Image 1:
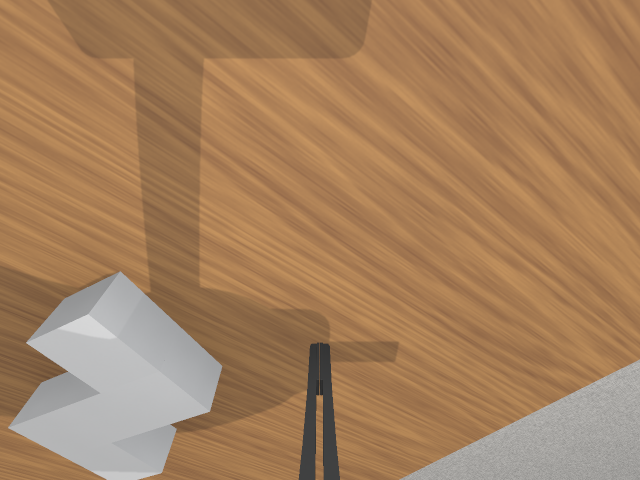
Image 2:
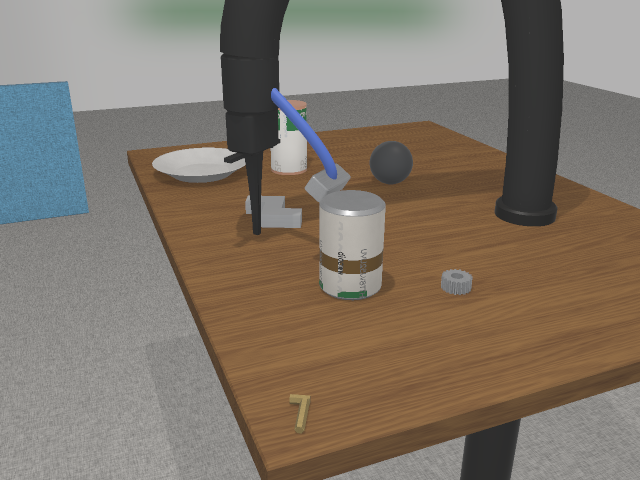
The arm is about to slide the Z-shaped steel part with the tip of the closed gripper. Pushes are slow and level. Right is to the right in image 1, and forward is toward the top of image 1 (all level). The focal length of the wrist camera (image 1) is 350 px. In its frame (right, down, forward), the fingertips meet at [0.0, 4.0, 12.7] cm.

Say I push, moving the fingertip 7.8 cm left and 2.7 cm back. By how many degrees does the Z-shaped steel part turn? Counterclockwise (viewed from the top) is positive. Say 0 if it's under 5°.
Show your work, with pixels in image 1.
The push goes from [319, 350] to [125, 392].
In image 1, it goes mostly left.
The center of mass is at [118, 395].
The push's line passes through the center of mass.
Pushing left, through the center of mass, slides it with almost no turn.
Answer: 0
